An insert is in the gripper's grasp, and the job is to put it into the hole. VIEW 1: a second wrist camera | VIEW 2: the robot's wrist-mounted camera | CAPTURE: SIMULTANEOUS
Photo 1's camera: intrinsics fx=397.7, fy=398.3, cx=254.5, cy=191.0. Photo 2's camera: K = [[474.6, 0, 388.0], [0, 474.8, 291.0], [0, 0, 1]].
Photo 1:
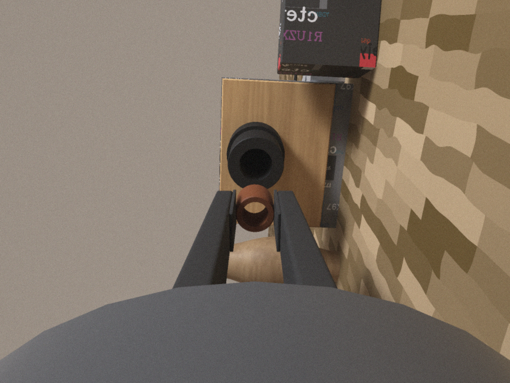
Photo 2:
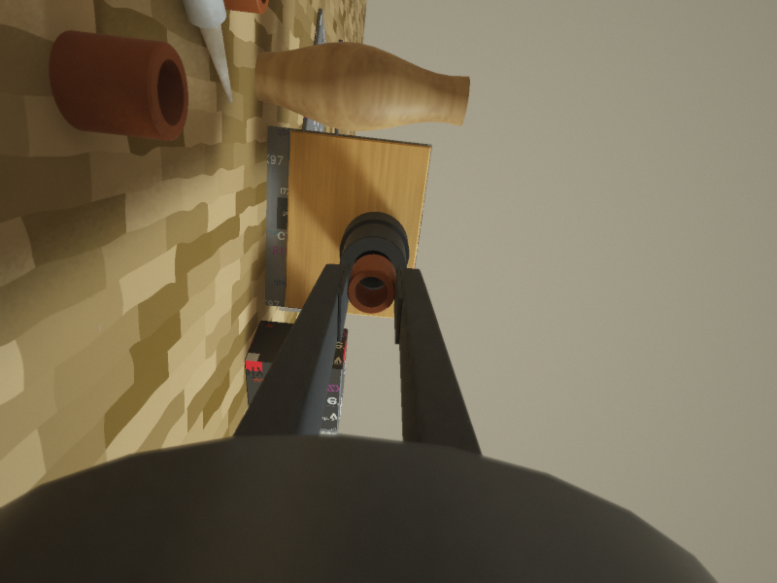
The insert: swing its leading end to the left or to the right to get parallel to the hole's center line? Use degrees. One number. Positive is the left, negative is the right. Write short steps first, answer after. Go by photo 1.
Leading end at (254, 201)
10 mm back along its center line: (254, 209)
If it were straight, that would be at (254, 209)
The difference has a component of 0.4 px to the right
At about 2.3 px/mm, that's 0.4 / 2.3 = 0.2 mm
Its tail end leans asin(0.2 / 10) = 1° that way, so its leading end points to the left
Answer: -1
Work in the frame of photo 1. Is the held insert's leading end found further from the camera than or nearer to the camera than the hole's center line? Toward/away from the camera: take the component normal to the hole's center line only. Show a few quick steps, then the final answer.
Photo 1: leading end at (254, 201), hole at (255, 164)
Photo 2: leading end at (373, 275), hole at (373, 269)
Let g be the gap along the axis, d the offset away from photo 1's camera, and s the offset to the right in photo 1
s ≈ -0.6 mm
In photo 1 it looks 16.8 mm out along the axis: 0.25 g + 0.97 d + 0.01 s = 16.8
In photo 2 it looks 2.3 mm out along the axis: 0.34 g - 0.94 d + 0.03 s = 2.3
Solving: g = 32.0 mm, d = 9.1 mm
Answer: further
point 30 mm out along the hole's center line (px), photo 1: (255, 181)
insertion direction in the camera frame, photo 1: [0.00, -0.31, 0.95]
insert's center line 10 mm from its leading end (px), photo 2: (372, 285)
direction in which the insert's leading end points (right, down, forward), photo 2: [0.01, -0.38, 0.93]
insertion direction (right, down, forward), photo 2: [0.00, -0.38, 0.93]
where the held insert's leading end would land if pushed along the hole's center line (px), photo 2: (375, 249)
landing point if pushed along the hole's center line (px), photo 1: (254, 181)
